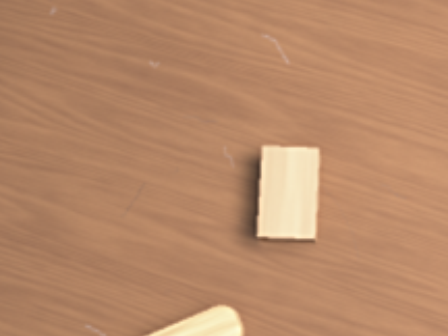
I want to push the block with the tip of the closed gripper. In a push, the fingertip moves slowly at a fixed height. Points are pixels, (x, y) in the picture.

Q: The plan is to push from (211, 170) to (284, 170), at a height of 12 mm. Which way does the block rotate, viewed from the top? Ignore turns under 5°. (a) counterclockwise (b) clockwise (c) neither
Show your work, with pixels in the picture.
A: In the picture, it goes mostly right.
The center of mass is at (289, 195).
The push's line passes above the center of mass.
Pushing right, above the center of mass, turns it clockwise.
Answer: b
